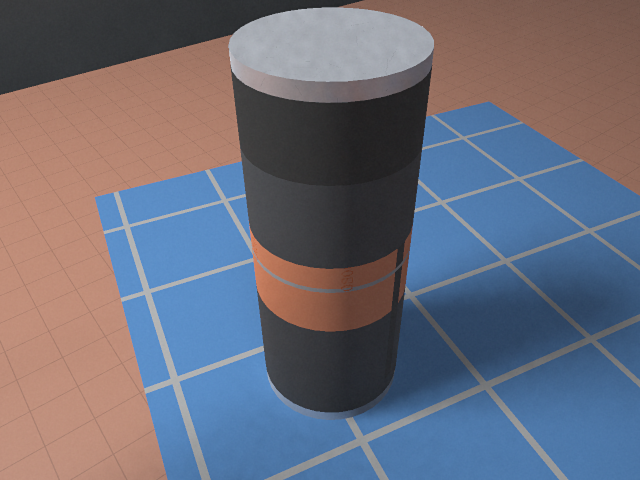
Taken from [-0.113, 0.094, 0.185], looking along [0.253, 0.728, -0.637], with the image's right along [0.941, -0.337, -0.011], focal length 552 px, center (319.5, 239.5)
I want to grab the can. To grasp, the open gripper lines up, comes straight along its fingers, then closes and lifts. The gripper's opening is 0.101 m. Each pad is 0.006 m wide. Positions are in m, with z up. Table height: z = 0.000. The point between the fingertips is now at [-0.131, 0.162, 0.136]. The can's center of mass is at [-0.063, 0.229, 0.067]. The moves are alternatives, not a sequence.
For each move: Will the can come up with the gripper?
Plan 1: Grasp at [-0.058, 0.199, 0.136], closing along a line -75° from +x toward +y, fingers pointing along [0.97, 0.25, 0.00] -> No
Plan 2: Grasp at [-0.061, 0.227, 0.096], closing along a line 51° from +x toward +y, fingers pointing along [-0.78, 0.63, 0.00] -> Yes
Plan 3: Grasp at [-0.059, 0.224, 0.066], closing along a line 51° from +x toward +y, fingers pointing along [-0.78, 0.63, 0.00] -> Yes
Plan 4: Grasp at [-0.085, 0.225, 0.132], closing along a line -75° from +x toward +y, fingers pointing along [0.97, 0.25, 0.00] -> No
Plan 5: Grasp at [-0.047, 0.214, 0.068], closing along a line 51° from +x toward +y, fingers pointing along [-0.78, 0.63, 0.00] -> No
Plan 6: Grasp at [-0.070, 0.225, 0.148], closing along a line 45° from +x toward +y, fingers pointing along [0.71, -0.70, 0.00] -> No
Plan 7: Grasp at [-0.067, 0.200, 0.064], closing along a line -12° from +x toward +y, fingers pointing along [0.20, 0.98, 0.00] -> No
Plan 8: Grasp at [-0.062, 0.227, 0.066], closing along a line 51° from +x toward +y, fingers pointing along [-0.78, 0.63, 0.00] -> Yes
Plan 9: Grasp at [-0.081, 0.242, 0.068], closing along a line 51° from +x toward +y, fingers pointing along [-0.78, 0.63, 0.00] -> Yes
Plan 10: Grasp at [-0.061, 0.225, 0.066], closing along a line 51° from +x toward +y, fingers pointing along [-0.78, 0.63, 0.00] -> Yes
